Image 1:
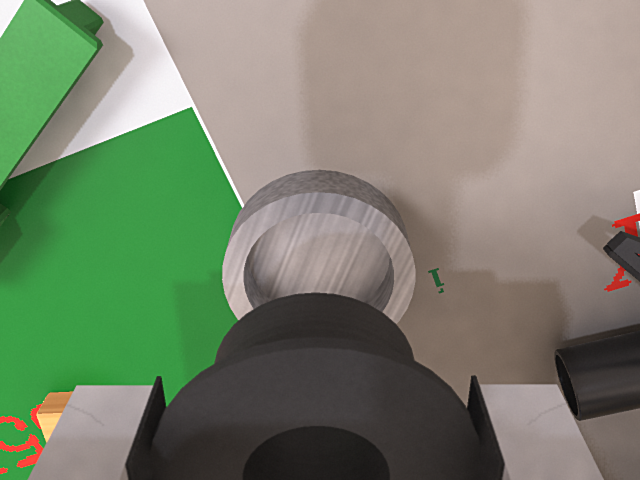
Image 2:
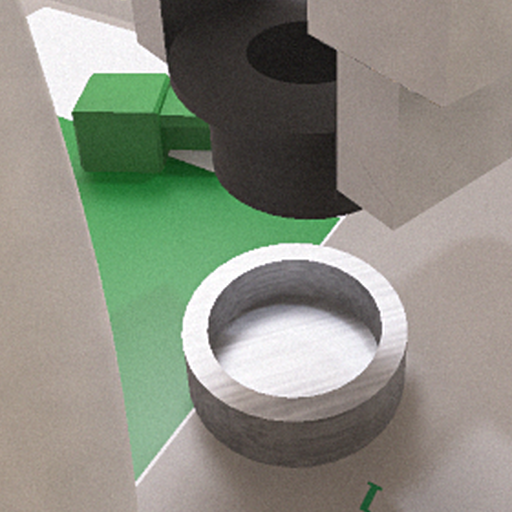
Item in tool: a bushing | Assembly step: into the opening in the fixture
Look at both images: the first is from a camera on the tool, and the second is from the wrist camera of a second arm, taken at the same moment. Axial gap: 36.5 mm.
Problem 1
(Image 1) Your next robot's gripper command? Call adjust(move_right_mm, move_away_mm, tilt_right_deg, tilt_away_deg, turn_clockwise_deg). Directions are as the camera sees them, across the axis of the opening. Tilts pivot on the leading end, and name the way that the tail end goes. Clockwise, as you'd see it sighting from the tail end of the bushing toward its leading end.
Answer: adjust(0.4, 4.6, -1, 0, 0)
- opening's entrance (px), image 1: (318, 280)
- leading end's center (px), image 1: (314, 377)
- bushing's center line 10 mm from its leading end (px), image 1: (315, 423)
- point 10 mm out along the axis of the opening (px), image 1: (318, 307)
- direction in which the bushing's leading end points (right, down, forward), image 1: [-0.02, -0.46, 0.89]
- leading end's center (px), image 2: (308, 153)
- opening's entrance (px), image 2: (294, 321)
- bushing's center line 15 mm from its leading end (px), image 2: (308, 78)
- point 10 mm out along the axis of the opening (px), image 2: (292, 282)
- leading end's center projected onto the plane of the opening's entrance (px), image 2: (311, 308)
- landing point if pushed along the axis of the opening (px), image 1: (317, 262)
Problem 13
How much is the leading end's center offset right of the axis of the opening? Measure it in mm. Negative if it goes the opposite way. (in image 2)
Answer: 3
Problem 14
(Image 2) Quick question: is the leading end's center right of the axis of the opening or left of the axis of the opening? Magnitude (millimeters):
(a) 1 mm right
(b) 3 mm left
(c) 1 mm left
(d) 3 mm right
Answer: d
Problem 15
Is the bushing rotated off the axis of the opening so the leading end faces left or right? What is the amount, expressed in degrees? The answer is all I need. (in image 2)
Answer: 1° left
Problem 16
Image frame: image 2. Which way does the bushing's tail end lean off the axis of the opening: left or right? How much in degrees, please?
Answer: 1° right
